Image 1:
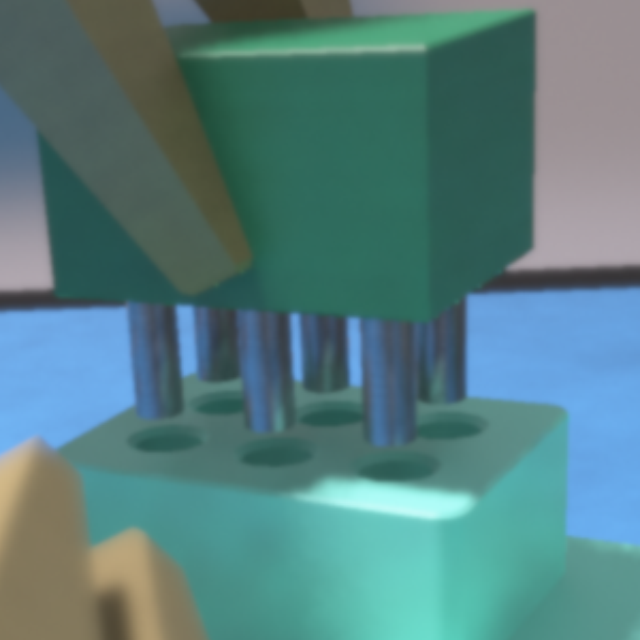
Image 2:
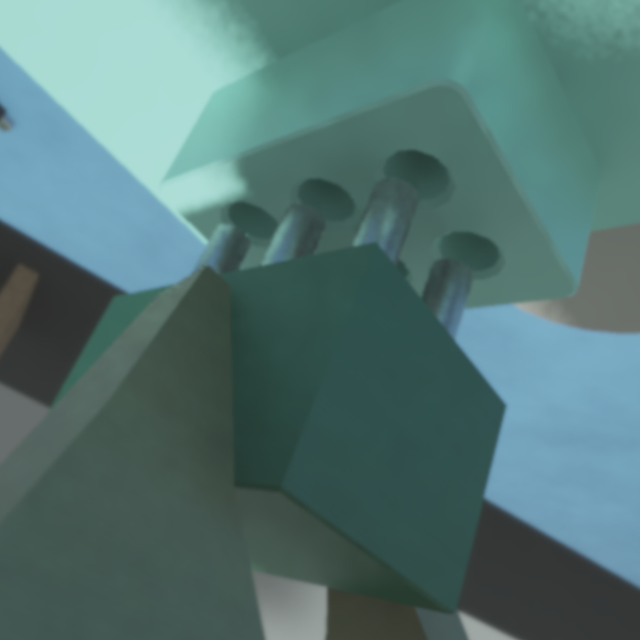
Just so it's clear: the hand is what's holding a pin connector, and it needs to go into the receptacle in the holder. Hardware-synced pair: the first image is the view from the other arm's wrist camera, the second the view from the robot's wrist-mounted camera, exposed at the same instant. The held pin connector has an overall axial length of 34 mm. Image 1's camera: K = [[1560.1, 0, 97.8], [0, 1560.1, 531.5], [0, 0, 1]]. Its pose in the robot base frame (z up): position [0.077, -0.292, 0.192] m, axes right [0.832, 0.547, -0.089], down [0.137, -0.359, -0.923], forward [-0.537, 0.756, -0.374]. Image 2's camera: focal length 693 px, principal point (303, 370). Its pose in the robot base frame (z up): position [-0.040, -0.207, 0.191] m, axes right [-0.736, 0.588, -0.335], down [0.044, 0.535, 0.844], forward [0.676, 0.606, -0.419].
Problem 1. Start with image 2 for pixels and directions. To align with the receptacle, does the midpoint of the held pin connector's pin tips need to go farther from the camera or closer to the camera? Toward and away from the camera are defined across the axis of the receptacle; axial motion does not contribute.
Farther
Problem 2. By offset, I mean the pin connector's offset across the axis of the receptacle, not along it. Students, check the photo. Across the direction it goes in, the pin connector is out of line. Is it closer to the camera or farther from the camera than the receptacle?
Closer
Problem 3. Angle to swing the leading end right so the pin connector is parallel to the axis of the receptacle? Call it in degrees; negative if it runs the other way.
0
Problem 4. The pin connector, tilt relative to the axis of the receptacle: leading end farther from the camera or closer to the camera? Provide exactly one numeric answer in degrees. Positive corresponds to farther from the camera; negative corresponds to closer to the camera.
0
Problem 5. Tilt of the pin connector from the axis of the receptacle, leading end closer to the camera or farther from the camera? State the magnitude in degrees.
0°
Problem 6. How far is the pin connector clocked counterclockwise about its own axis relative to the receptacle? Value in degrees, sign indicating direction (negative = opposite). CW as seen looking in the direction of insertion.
0
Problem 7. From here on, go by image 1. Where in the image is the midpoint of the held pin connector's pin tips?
(299, 404)
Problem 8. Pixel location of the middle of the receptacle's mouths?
(304, 431)
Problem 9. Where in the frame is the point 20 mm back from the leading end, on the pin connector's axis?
(289, 195)
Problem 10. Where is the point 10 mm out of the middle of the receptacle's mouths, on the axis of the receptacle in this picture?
(300, 332)
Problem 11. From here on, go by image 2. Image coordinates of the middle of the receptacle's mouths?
(353, 239)
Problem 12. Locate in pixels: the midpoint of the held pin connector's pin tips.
(336, 254)
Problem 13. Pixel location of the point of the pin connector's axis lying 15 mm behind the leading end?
(290, 363)
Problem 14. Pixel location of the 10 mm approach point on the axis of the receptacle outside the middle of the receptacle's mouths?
(325, 308)
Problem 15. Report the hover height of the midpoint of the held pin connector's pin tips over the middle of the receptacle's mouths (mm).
3.3
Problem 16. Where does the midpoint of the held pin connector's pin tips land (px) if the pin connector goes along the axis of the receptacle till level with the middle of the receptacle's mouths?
(345, 232)
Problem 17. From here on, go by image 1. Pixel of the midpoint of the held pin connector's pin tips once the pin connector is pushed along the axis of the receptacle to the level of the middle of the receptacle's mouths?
(300, 436)
